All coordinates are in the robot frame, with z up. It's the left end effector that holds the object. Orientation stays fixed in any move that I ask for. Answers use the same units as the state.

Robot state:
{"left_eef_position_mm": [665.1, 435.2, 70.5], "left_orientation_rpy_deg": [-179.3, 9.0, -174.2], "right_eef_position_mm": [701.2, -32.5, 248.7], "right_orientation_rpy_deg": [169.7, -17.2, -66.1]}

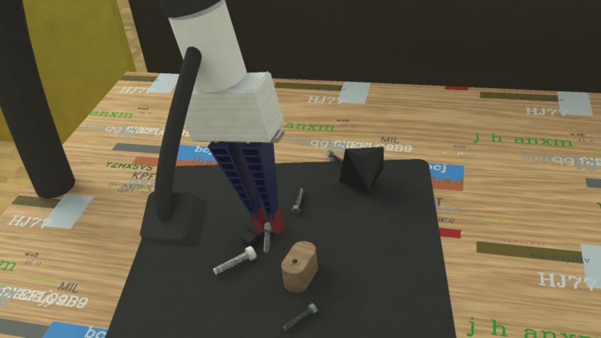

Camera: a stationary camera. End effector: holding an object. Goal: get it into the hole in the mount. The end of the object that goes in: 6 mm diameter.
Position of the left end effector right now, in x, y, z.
[665.1, 435.2, 70.5]
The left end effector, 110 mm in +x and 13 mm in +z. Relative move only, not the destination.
[110.0, 0.0, 13.0]
